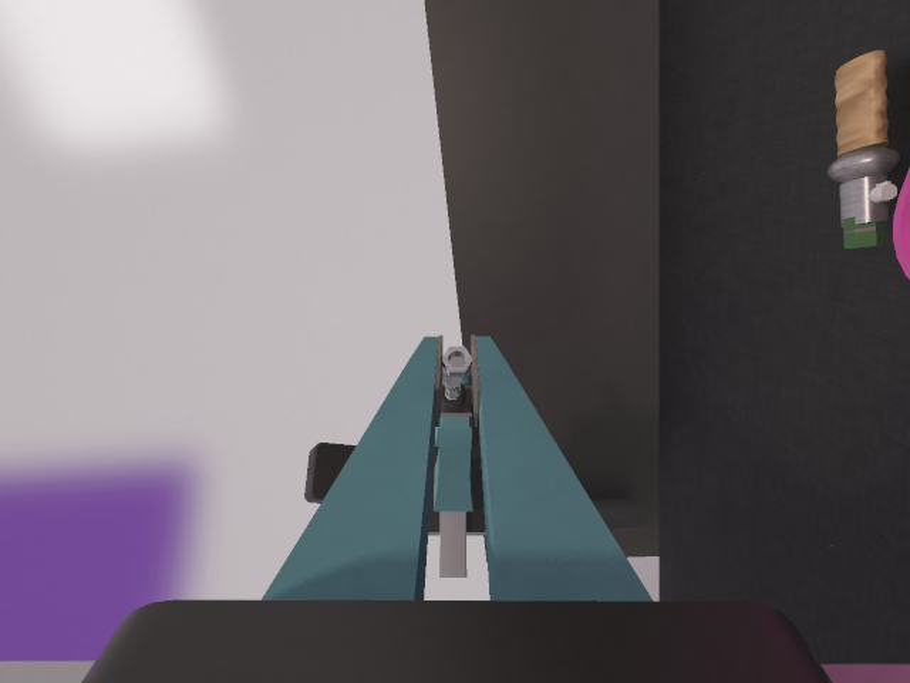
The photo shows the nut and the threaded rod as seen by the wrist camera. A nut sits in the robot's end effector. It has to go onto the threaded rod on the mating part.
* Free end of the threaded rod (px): (452,380)
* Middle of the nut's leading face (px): (457,364)
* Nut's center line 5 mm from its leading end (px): (457,359)
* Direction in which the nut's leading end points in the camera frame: [0.00, 0.39, 0.92]
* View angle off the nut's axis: 20.6 degrees
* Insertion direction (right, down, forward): [-0.01, 0.39, 0.92]
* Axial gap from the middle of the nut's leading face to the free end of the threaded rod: 0.2 mm
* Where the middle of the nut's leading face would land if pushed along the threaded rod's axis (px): (457,364)
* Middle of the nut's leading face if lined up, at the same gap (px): (452,380)

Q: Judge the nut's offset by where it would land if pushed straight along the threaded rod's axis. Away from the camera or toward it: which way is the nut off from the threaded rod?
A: away

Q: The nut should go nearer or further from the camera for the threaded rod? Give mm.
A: Nearer, 6.1 mm.

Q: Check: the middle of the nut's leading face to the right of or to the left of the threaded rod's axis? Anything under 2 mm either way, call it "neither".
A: neither

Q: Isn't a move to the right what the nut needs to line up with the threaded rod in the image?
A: No

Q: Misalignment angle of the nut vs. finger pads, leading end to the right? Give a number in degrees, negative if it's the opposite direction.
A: 0.0
